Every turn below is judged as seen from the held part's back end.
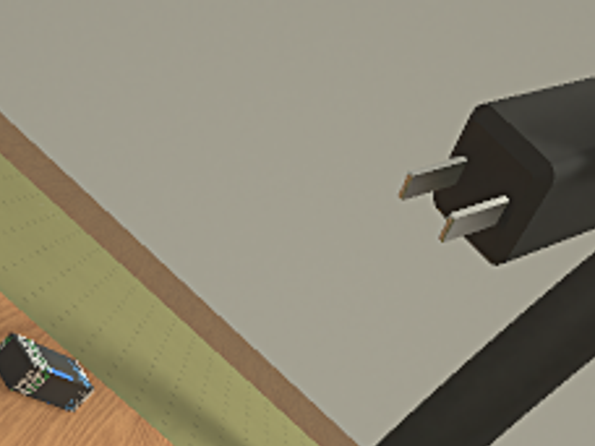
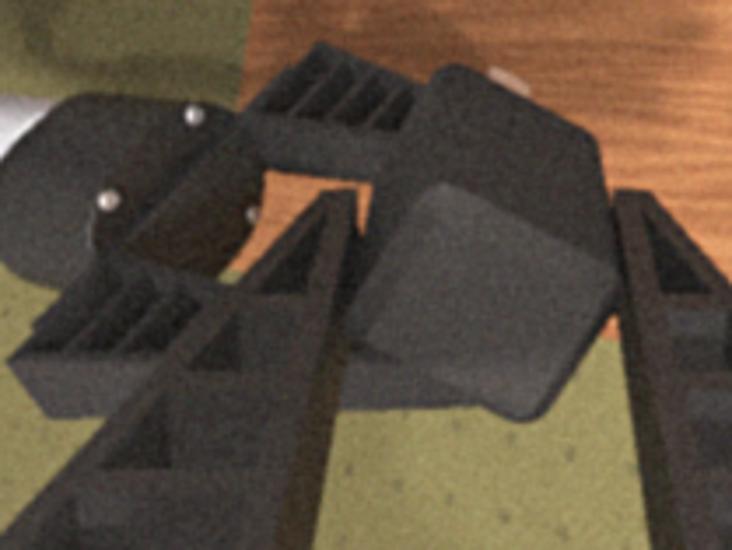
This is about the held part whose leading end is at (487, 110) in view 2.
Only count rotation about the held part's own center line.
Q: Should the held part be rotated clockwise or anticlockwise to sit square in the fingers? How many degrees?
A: 30° anticlockwise
